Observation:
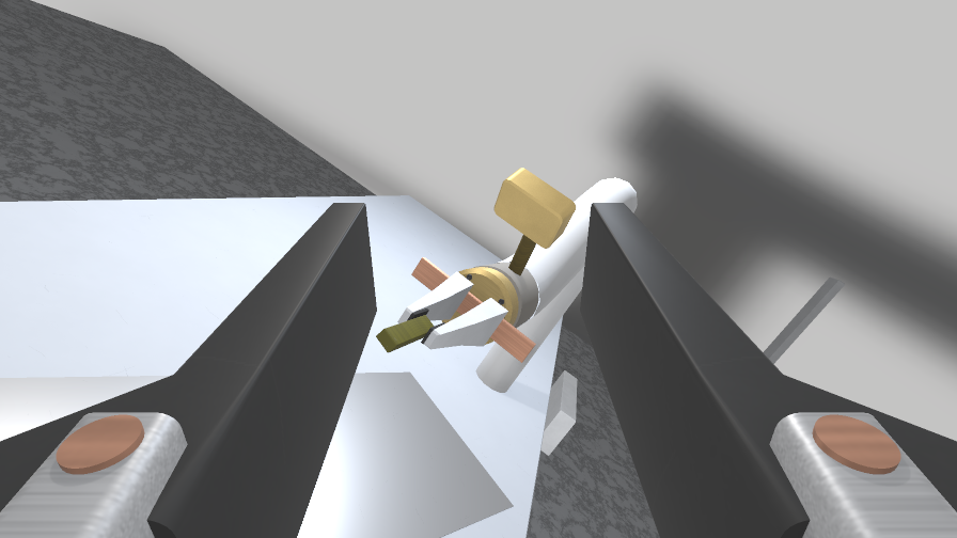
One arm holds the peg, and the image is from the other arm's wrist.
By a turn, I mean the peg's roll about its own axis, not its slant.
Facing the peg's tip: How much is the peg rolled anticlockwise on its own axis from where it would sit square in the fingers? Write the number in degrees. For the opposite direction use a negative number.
-15
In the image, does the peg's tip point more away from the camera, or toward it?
Toward
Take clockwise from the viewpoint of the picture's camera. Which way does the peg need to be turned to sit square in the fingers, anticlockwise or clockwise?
Anticlockwise
